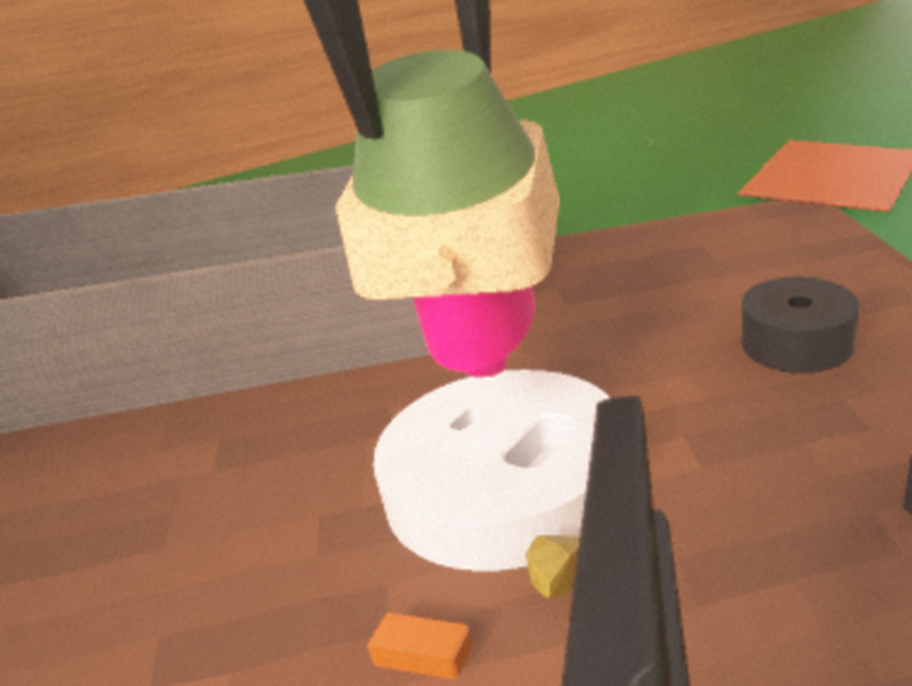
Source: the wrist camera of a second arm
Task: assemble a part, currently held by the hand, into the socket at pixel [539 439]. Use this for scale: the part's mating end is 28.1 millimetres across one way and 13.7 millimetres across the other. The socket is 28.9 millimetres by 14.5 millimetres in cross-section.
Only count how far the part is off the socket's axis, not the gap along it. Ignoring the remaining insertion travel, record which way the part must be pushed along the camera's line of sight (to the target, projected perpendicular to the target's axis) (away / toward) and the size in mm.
Toward, 11 mm
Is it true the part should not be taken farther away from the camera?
Yes
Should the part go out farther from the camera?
No
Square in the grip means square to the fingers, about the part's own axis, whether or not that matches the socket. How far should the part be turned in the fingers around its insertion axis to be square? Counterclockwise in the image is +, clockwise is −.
-26.1°
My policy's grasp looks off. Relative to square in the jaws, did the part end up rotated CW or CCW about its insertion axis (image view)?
CCW
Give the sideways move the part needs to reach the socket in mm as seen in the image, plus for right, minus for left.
+12 mm
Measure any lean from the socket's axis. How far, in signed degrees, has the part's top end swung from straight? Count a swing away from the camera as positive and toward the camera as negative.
-7.3°
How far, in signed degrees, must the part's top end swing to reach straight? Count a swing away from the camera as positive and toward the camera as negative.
+7.3°
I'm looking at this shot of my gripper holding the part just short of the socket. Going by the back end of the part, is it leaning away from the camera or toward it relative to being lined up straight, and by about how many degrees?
Toward the camera, 7.3°
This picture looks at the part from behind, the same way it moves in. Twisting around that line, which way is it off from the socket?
Counterclockwise.
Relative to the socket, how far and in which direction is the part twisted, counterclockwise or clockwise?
It's twisted 27.3° counterclockwise.
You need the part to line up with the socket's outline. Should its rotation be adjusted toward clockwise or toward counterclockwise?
It should be adjusted toward clockwise.
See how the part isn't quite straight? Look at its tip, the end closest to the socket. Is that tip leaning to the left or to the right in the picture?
Right
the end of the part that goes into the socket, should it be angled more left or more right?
left
